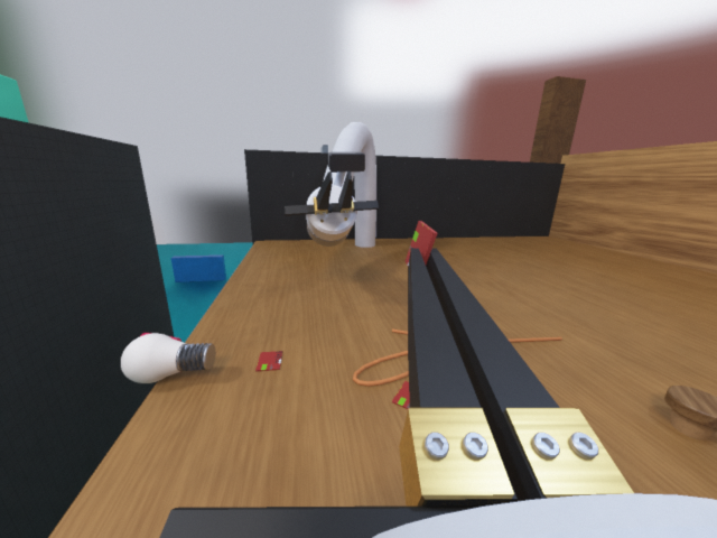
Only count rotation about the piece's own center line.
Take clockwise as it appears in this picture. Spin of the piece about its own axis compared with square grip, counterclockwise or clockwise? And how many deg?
14° clockwise

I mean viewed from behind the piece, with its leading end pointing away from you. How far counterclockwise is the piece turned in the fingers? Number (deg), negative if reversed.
-14

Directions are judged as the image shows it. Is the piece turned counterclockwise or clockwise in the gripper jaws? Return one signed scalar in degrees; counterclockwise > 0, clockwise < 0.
-14
